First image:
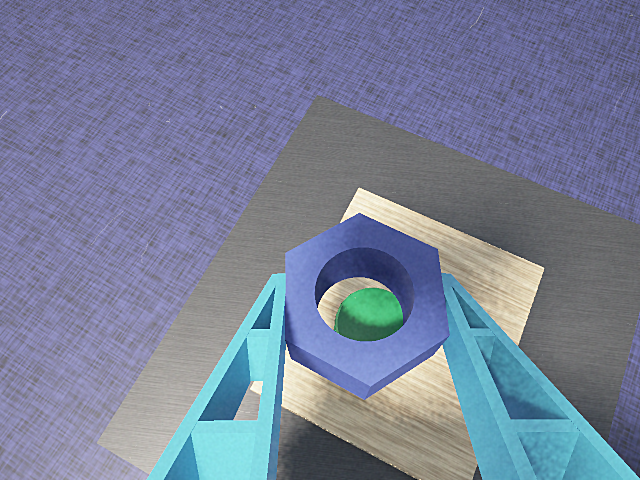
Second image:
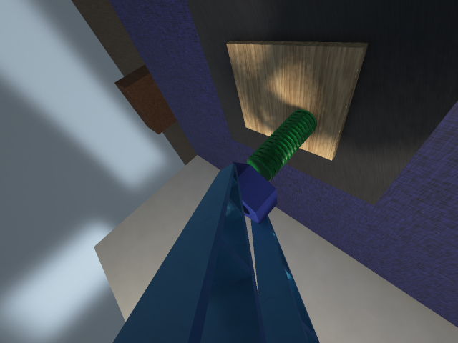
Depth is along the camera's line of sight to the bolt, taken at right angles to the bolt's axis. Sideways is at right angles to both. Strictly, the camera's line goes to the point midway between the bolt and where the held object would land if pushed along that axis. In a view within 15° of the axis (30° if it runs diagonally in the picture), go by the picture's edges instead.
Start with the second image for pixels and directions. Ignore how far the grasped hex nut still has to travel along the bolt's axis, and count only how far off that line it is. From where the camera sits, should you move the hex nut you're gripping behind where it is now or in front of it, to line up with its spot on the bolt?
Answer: In front
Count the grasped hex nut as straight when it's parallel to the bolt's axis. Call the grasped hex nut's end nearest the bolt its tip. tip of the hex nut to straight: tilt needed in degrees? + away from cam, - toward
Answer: +2°
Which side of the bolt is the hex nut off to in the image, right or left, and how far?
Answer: Right, 4.2 mm
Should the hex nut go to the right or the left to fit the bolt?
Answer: It should go to the left.
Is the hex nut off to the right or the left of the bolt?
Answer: It's off to the right.
